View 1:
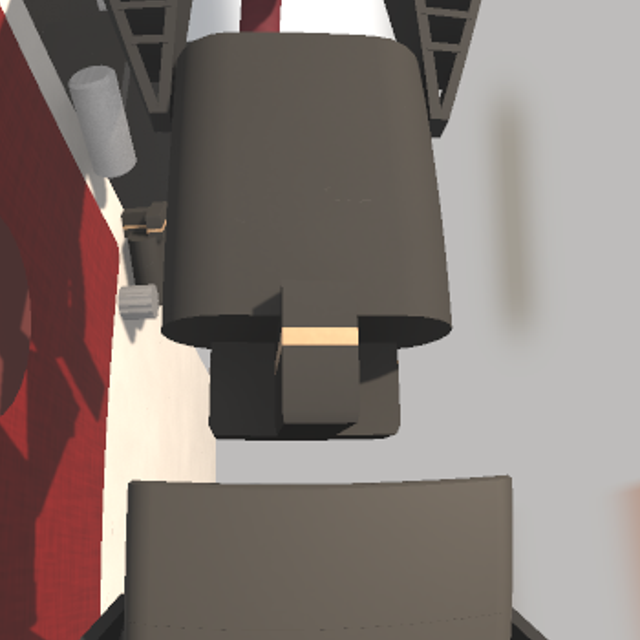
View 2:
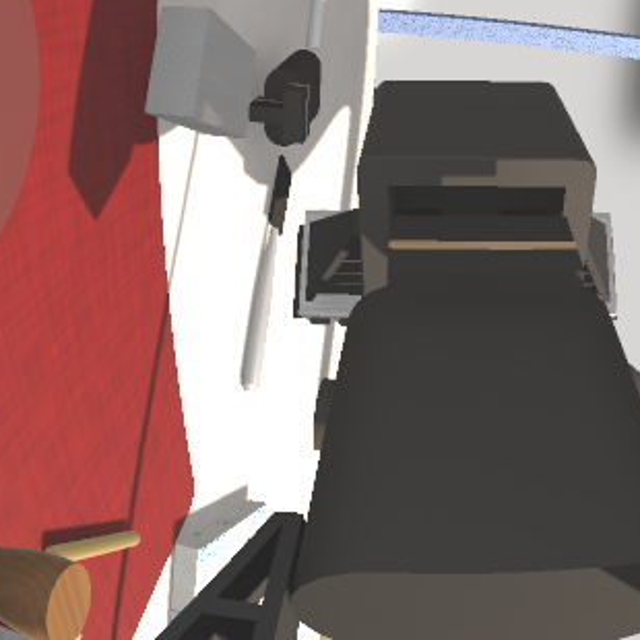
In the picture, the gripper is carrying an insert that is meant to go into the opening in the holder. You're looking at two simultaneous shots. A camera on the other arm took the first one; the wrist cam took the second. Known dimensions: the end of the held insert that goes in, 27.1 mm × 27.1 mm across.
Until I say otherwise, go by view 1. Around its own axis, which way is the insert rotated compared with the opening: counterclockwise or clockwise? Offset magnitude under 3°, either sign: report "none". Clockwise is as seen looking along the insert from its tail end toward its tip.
none
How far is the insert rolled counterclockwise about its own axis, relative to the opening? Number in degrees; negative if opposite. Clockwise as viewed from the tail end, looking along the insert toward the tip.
0.0
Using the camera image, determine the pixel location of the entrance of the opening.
(309, 484)
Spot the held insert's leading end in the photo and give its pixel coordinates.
(309, 433)
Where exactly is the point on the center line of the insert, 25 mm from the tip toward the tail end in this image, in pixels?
(306, 256)
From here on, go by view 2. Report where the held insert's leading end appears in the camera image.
(476, 282)
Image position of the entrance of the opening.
(474, 260)
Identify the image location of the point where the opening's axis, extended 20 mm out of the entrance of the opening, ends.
(480, 334)
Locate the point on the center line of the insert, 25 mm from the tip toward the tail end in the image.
(485, 388)
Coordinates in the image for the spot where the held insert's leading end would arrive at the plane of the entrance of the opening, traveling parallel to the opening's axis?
(474, 260)
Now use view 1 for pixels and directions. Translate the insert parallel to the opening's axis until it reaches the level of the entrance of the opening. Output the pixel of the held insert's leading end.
(309, 484)
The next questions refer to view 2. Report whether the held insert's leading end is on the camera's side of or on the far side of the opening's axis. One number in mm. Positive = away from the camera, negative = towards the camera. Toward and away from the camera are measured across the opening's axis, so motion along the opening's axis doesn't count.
-0.1
